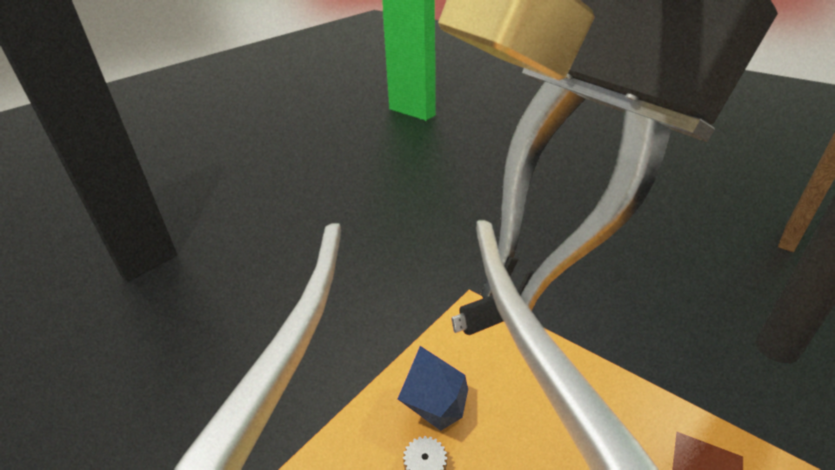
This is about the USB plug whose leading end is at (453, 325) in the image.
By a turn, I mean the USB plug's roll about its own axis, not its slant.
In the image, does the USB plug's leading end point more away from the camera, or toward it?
Toward
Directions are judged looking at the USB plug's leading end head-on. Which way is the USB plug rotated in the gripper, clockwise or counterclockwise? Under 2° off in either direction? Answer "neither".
Counterclockwise
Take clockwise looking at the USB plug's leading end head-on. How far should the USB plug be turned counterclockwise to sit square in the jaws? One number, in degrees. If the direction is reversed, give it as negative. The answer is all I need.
-31.9
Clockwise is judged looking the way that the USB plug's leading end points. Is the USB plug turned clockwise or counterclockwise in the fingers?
Clockwise
